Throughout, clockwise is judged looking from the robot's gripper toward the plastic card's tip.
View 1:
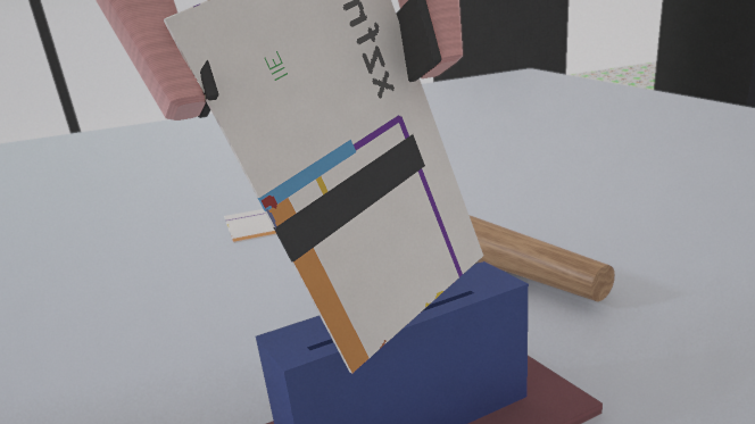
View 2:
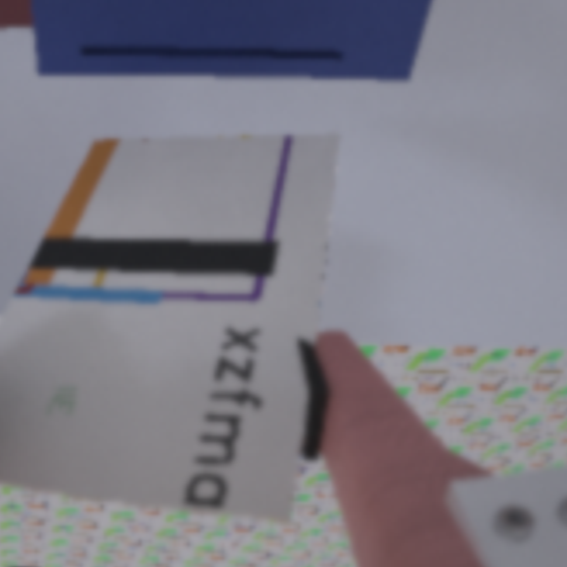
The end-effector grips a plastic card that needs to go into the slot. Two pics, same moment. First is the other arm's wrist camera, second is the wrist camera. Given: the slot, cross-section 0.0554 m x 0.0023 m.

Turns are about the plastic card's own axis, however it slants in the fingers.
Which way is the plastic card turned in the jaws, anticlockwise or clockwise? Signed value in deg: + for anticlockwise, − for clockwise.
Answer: 13
